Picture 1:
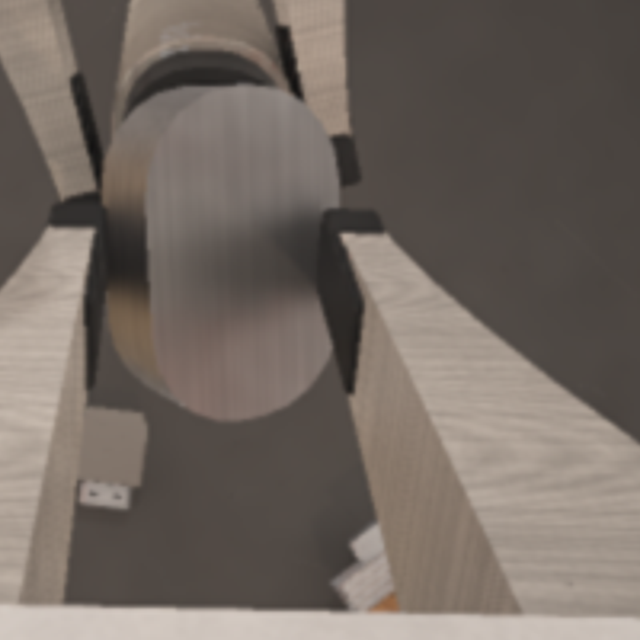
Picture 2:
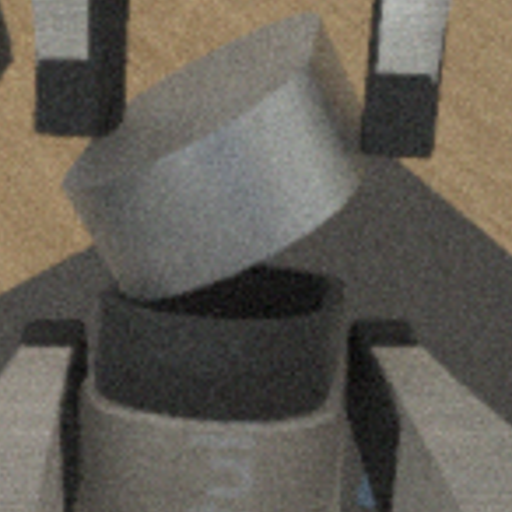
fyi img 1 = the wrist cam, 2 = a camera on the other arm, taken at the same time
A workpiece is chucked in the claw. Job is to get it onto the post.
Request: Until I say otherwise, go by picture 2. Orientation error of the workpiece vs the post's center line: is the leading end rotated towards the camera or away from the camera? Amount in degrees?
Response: 13 deg away
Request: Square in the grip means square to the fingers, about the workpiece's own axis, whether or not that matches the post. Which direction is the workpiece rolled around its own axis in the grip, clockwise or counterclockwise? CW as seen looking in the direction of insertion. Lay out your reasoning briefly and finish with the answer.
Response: Across its leading end, its midline runs from [140, 246] to [367, 146]
Square in the fingers, that would run from [142, 243] to [366, 149]
So it's rolled about 4° counterclockwise
Final answer: counterclockwise
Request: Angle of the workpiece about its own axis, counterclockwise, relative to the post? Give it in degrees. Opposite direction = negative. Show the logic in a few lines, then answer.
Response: Across its leading end, its midline runs from [140, 246] to [367, 146]
Matched to the post, that would run from [139, 247] to [367, 145]
So it's rolled about 1° clockwise
Final answer: -1
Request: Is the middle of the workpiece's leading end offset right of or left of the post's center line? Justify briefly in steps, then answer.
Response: Leading end at [248, 198], post at [228, 287]
Gap along the axis ≈ 11.7 mm
Pushed straight on, it lands at [242, 284]
Its miss has a component of 13.9 px right
Scale that way ≈ 7.4 px/mm
Offset = 13.9 / 7.4 = 1.9 mm
Final answer: right
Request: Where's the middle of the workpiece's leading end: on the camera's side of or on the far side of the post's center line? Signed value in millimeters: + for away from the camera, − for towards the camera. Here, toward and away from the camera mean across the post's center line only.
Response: 2.8
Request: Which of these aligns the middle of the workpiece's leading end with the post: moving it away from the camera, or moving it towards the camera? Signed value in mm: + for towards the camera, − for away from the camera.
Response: 2.8
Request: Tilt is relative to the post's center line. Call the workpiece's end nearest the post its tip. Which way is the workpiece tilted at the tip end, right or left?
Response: Right
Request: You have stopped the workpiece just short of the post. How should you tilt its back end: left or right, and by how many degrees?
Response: Right, 30°
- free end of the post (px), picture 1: [204, 197]
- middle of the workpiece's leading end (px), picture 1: [198, 242]
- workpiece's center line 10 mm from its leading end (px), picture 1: [229, 250]
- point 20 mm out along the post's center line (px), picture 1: [209, 247]
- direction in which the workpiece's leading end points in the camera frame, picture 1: [-0.46, -0.12, 0.88]
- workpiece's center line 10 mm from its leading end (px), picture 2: [214, 133]
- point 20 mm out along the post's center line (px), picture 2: [238, 135]
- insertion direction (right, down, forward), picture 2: [-0.05, 0.97, 0.24]
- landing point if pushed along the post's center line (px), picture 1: [196, 213]
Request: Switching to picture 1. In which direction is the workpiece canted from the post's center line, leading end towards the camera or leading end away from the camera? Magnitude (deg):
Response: 15 deg away
